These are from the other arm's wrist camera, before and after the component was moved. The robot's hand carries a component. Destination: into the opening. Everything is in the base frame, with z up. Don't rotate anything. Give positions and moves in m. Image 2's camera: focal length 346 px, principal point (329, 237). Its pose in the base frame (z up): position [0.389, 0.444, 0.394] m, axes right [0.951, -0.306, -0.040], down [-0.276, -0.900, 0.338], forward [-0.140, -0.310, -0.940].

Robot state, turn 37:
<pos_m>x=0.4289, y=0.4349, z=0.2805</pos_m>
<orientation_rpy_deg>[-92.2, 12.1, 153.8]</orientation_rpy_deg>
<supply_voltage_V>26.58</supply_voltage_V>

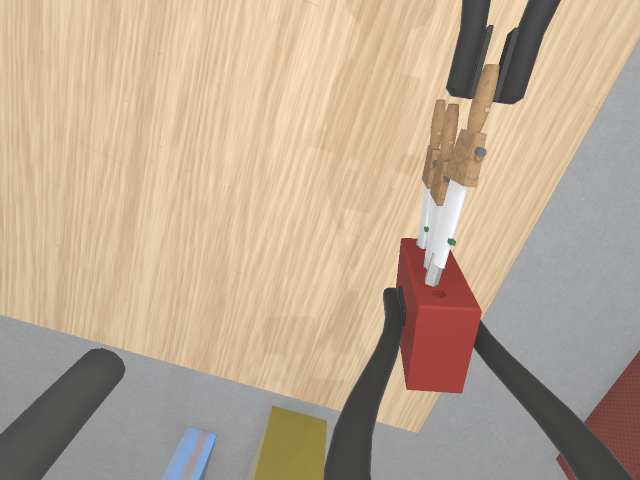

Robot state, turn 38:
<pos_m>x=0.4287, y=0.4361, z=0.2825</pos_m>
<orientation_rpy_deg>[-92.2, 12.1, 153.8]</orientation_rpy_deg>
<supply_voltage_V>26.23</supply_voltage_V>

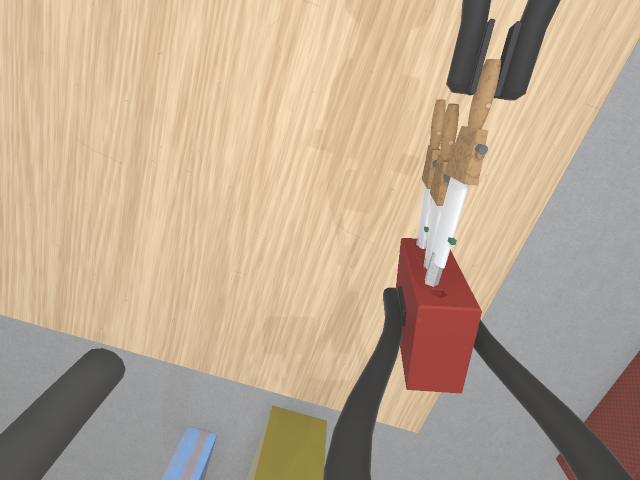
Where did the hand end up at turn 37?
x=0.4289, y=0.4349, z=0.2805
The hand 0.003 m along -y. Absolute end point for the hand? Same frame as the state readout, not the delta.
x=0.4287, y=0.4331, z=0.2825
